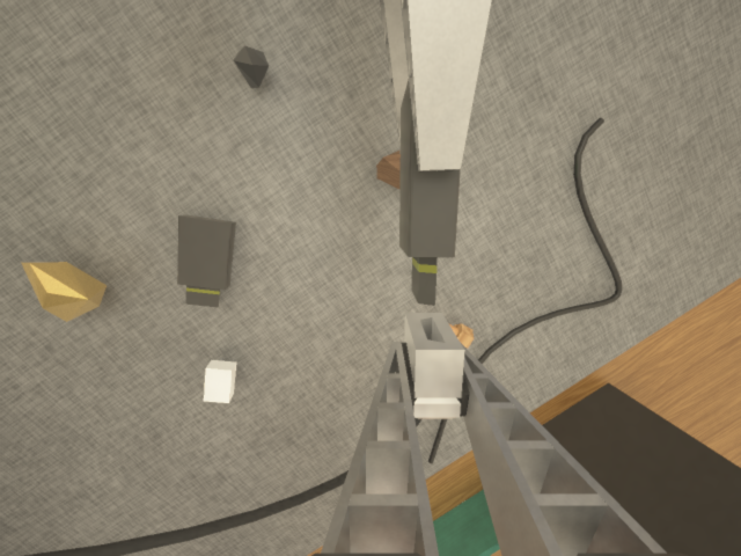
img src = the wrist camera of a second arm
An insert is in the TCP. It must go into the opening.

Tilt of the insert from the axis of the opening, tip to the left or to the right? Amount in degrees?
right, 0.3 deg

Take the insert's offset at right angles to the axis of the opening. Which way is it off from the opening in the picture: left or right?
Left

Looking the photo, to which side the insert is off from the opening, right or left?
Left

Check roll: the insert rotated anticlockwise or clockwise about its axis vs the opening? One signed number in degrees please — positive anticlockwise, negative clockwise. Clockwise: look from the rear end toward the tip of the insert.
-0.4

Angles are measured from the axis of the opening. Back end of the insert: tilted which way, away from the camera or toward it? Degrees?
Away from the camera, 2.8°

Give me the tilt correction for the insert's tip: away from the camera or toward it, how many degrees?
Away from the camera, 2.8°

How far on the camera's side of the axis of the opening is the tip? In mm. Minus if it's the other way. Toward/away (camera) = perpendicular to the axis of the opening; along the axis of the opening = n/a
+3.6
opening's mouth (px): (430, 328)
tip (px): (421, 296)
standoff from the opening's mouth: 11.9 mm
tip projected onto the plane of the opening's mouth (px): (420, 332)
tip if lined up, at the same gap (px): (432, 294)
